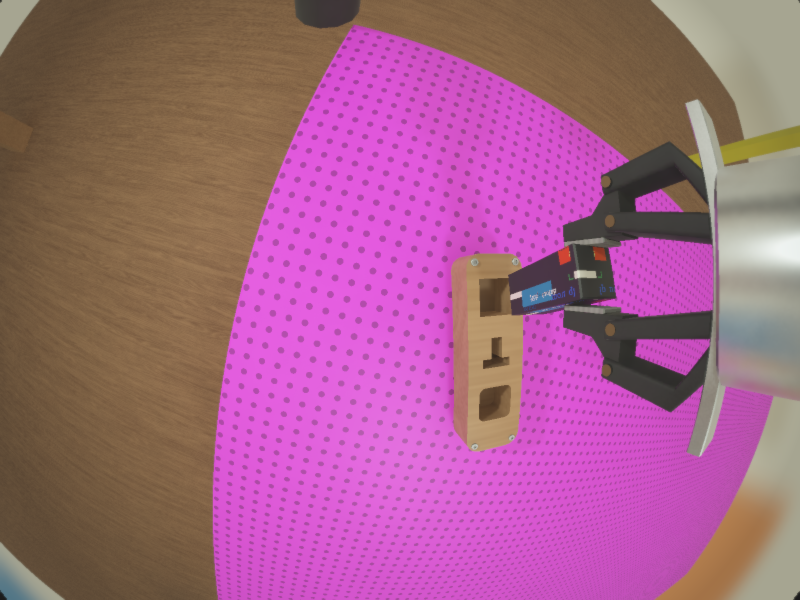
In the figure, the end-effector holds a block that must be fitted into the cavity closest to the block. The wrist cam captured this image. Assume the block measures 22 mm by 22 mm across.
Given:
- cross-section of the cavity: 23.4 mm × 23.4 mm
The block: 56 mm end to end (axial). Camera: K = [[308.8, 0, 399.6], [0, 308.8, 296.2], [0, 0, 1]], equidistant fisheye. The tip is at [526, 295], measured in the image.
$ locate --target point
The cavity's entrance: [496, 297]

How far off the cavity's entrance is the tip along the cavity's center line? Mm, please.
26.9 mm
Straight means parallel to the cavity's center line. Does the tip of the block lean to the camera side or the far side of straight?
It leans to the far side, by 2°.
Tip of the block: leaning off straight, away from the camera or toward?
Away
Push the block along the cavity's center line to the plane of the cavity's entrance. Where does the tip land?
[502, 293]
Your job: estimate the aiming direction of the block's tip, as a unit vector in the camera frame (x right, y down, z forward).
[-0.16, 0.17, 0.97]
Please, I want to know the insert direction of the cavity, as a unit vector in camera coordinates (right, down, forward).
[-0.19, -0.04, 0.98]
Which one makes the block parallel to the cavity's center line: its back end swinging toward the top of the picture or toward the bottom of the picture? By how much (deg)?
down, 12°
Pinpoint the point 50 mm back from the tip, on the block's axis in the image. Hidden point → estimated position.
[587, 274]
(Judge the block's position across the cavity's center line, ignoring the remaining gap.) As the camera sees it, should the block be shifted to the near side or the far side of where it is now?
the near side
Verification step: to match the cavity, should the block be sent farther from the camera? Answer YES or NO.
NO
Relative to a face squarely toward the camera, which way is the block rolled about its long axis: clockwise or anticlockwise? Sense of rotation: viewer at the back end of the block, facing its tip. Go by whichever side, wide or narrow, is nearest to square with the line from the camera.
clockwise
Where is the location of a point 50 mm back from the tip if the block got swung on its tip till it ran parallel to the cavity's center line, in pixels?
[590, 299]
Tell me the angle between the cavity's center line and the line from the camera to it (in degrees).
29°
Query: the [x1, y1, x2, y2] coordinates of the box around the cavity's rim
[479, 277, 512, 317]
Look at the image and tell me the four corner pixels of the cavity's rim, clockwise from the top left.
[479, 278], [511, 277], [512, 314], [480, 317]
